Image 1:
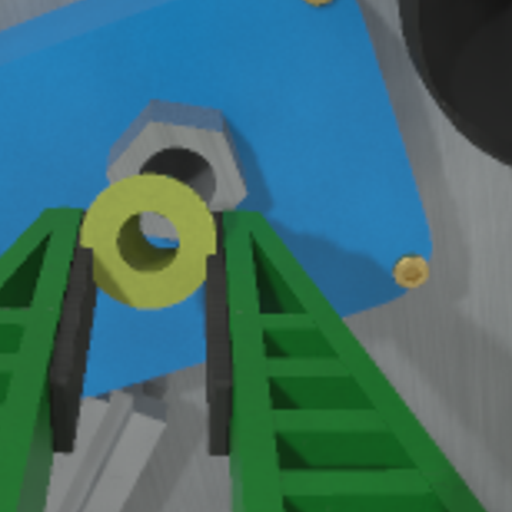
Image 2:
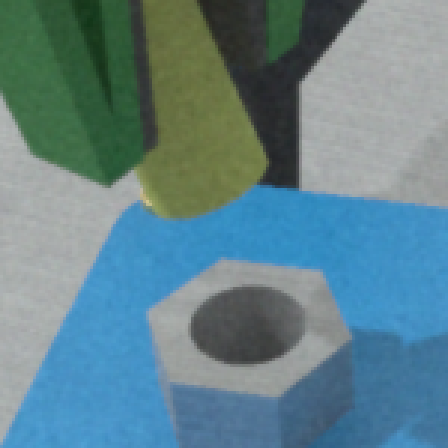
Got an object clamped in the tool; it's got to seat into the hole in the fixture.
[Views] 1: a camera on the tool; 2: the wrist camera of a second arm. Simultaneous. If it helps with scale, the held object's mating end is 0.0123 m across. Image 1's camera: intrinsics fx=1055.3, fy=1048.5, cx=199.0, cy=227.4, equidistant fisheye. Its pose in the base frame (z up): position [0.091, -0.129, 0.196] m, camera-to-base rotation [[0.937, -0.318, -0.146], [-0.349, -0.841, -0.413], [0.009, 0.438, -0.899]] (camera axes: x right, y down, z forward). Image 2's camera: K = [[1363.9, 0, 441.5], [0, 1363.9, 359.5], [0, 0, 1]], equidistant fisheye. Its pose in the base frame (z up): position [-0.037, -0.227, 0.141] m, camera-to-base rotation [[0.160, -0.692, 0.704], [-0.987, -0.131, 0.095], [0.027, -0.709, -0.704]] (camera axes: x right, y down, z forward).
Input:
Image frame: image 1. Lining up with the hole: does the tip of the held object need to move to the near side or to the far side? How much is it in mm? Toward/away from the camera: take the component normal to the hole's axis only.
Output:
Far side, 2.2 mm
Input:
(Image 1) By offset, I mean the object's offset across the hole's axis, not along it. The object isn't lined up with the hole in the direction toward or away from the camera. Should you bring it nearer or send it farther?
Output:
Farther
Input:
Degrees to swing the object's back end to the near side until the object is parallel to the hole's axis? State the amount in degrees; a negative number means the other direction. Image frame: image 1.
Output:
-20
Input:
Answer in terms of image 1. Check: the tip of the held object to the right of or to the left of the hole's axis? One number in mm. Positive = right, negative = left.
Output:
-1.3
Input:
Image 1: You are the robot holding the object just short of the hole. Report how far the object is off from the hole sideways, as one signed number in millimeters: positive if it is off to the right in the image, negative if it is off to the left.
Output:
-1.3 mm
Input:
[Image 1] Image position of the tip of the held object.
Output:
(166, 222)
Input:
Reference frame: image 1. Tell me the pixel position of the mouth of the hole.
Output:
(176, 183)
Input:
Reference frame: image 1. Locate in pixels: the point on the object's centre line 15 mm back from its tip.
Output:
(155, 234)
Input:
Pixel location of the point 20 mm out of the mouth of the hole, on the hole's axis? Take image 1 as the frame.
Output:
(175, 239)
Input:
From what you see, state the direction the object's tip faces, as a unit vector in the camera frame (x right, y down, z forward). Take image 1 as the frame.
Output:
[0.06, -0.11, 0.99]
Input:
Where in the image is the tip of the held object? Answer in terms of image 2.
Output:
(209, 182)
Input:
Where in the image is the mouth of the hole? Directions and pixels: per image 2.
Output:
(247, 324)
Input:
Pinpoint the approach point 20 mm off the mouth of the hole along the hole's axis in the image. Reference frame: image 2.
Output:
(234, 176)
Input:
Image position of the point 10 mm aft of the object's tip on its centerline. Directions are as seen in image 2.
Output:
(169, 98)
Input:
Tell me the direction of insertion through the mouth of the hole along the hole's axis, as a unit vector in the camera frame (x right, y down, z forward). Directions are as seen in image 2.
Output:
[-0.03, 0.71, 0.70]
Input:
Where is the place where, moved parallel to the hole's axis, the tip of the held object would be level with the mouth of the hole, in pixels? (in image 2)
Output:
(224, 323)
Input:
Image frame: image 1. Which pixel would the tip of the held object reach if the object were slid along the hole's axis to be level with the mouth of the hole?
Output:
(169, 171)
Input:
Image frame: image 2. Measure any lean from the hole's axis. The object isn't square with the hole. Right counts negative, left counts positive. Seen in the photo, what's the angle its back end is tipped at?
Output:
18°
